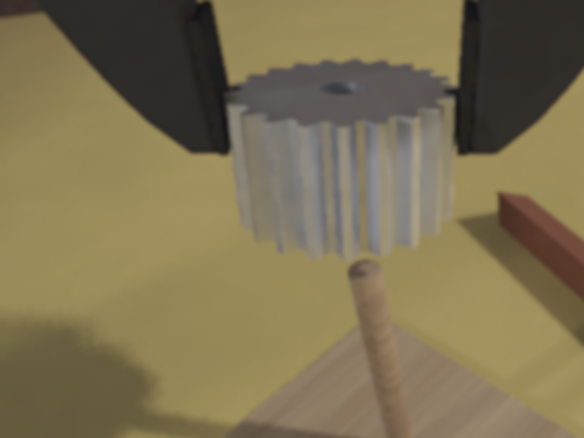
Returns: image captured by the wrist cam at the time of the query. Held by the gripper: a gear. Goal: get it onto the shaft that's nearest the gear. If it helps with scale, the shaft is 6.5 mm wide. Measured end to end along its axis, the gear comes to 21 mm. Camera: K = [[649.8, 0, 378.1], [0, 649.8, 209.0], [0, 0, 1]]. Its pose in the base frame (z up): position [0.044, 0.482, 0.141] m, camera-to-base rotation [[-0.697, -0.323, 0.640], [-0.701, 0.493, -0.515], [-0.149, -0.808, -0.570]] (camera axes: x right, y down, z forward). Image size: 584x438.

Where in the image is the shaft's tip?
(364, 270)
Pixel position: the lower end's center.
(346, 205)
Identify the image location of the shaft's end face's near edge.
(366, 281)
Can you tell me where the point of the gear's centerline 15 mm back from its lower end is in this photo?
(343, 123)
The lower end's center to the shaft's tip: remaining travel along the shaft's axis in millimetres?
15.5 mm
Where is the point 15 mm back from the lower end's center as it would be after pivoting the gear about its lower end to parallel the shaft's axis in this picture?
(330, 129)
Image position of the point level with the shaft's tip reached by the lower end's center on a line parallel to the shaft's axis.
(361, 272)
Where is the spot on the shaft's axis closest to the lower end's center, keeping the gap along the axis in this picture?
(349, 203)
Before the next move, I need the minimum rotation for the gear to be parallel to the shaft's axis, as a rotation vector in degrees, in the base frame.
[-11, 0, 0]
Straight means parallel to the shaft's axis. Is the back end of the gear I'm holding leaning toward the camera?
No.
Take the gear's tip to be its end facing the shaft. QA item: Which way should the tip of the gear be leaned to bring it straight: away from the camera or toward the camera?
The tip should be leaned 7° away from the camera.
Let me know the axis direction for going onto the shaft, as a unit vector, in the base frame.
[0.00, 0.00, -1.00]
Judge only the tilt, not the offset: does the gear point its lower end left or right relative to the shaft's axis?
left
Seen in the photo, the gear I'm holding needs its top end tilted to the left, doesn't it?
Yes
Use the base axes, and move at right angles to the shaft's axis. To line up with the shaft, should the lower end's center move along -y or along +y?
-y
